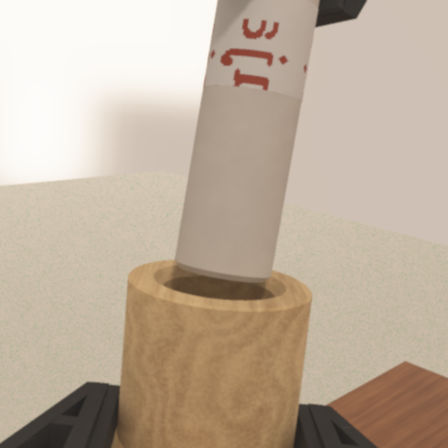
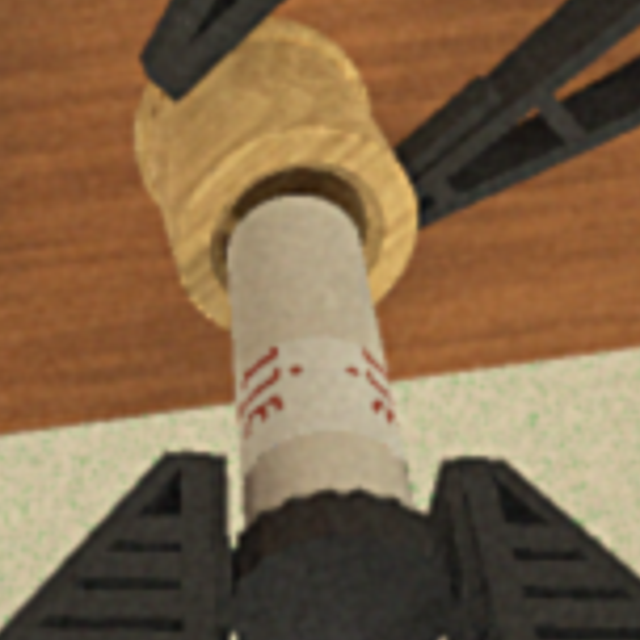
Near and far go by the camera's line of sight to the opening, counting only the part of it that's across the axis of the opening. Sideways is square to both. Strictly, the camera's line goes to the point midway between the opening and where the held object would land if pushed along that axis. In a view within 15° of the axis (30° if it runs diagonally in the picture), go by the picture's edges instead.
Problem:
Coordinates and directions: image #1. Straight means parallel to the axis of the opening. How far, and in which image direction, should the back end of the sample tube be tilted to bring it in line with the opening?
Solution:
4° to the left
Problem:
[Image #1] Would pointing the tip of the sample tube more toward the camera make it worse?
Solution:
Yes
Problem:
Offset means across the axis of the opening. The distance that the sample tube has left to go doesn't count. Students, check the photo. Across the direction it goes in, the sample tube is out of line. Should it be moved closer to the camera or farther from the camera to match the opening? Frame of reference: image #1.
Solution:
Closer
